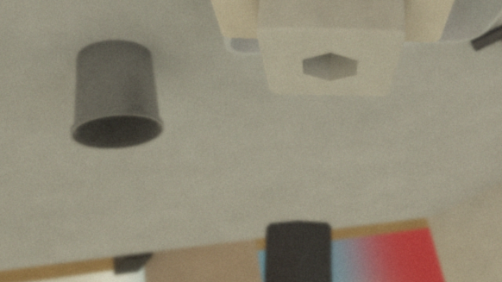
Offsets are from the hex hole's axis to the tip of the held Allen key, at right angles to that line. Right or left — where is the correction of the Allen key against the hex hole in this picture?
Right
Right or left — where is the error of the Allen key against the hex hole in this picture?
Left
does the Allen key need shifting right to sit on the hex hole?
yes
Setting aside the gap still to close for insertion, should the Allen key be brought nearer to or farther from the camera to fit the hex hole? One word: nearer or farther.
farther
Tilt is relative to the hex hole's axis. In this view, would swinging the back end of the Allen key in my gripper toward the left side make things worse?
No
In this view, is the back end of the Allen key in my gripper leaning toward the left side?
No
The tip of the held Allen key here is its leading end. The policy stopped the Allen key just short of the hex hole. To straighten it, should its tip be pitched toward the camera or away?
Its tip should be pitched away from the camera.
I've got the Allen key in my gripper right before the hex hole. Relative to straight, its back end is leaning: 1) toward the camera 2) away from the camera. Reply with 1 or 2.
2
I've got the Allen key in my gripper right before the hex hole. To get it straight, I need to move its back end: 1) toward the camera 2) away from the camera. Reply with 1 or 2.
1
